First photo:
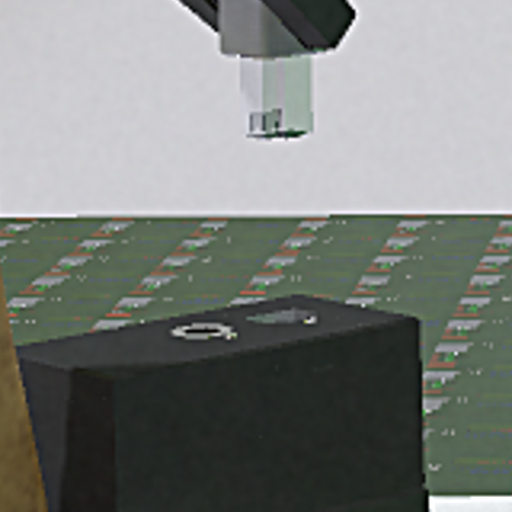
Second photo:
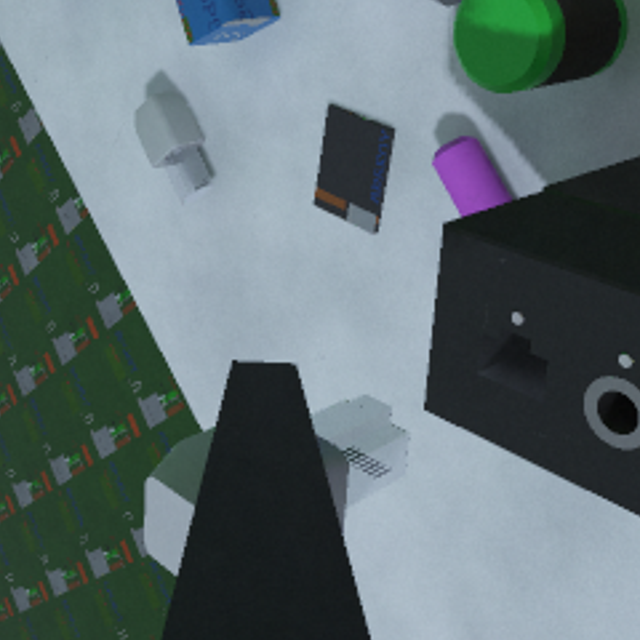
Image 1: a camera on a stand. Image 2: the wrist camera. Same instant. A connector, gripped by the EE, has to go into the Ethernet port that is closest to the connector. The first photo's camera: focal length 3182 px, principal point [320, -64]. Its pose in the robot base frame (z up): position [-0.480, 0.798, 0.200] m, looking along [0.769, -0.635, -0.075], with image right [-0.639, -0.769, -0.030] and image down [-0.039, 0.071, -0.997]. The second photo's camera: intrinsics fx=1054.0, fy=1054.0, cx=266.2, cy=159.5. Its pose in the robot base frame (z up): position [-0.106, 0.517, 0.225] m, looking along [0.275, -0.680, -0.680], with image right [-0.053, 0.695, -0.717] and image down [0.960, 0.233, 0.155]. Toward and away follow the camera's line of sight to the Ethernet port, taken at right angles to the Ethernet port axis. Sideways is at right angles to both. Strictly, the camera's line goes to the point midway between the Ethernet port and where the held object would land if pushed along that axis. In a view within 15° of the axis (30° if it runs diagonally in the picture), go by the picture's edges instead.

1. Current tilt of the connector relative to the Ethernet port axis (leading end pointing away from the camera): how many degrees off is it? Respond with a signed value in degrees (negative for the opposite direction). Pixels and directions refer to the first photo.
0.0
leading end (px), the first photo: [277, 134]
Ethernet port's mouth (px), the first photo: [281, 316]
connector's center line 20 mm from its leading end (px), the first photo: [274, 25]
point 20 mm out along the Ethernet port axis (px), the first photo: [278, 208]
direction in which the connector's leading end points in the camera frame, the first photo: [0.03, 1.00, 0.08]
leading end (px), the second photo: [375, 435]
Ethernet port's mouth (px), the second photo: [511, 367]
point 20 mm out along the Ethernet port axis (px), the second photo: [436, 406]
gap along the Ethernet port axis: 33.6 mm
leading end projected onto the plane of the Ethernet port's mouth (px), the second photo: [510, 366]
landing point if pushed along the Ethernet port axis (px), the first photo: [283, 315]
